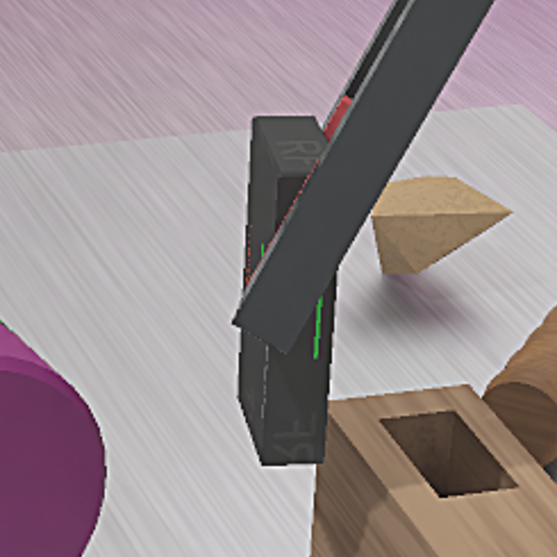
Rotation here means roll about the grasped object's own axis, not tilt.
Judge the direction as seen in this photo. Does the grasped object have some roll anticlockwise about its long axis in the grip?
Yes
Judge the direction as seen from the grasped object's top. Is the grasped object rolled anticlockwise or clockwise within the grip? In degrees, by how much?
Anticlockwise, 20°
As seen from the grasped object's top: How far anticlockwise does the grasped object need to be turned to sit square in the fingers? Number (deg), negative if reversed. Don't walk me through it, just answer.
-20
